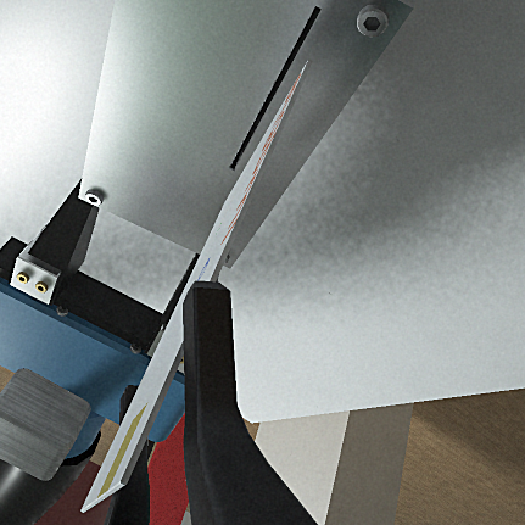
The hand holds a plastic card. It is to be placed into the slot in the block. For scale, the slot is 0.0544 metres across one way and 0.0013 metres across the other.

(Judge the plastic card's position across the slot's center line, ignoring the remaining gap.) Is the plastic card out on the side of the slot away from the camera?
Yes
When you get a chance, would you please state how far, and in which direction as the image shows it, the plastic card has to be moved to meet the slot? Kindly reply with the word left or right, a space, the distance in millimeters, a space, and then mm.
left 2.3 mm
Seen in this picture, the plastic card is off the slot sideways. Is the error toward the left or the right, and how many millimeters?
Toward the right, 2.3 mm
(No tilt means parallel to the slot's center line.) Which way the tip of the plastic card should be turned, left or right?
It should be turned to the left.
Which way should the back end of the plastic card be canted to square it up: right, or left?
It should be canted right.
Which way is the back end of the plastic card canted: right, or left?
It's canted left.
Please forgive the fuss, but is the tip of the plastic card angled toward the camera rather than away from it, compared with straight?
Yes
